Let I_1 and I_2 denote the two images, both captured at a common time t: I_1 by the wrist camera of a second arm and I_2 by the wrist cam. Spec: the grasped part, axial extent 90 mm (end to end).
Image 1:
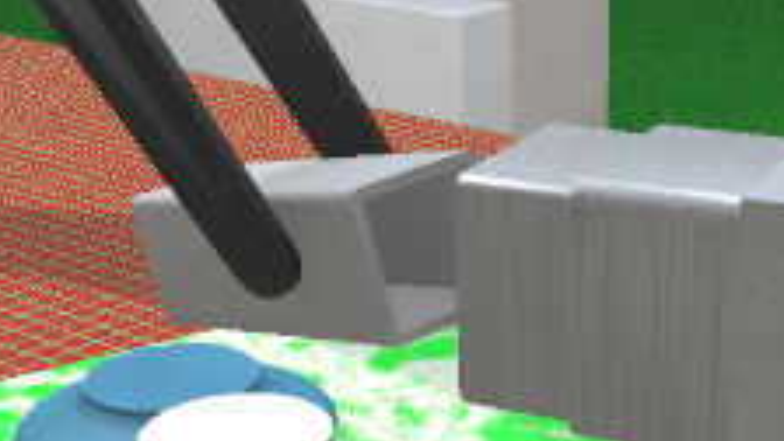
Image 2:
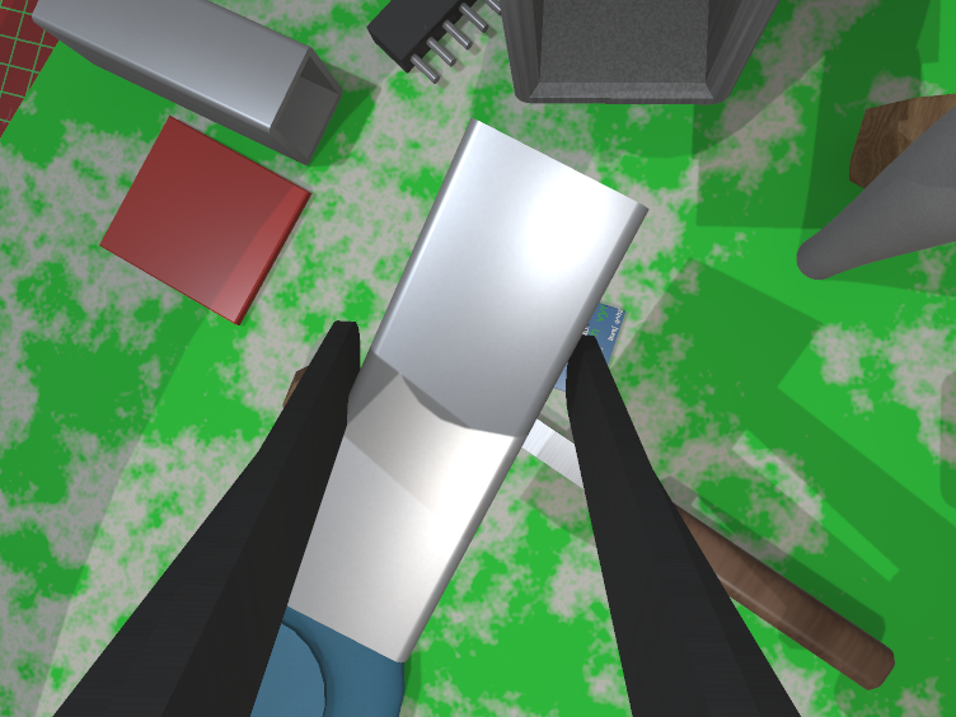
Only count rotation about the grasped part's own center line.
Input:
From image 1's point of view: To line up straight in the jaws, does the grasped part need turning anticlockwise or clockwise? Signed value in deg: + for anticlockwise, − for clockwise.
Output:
+10.9
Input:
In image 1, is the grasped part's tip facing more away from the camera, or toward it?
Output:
toward
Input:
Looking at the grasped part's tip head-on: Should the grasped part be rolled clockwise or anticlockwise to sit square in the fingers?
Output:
anticlockwise
